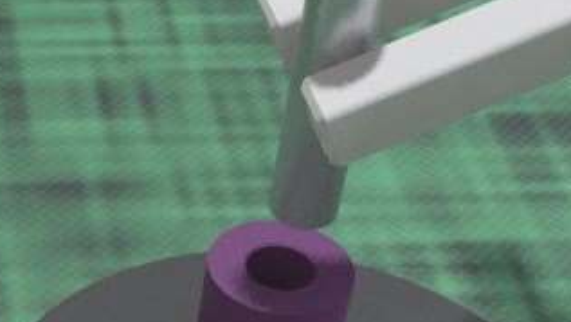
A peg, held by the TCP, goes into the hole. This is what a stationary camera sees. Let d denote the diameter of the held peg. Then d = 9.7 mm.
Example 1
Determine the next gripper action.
Swing the peg's top 7 deg away from the camera, pivoting on its bottom. Move the peg 1.5 mm left. Then guide it straight in.
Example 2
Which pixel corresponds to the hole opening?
(280,266)
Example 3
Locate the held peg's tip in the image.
(302,210)
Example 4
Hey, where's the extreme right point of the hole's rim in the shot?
(315,272)
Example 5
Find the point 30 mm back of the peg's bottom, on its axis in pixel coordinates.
(334,46)
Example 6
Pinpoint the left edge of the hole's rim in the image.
(246,260)
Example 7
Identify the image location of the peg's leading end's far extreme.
(306,192)
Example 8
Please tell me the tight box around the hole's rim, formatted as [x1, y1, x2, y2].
[246, 244, 315, 289]
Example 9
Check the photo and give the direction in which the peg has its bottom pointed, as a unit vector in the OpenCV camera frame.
[0.02, 0.67, 0.75]
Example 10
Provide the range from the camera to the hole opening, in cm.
27.1 cm
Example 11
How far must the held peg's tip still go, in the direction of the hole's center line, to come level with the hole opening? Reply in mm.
11.0 mm
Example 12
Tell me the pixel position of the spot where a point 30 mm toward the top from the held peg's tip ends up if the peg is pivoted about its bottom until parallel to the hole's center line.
(337,30)
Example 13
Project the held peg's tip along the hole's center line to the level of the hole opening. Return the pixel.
(290,269)
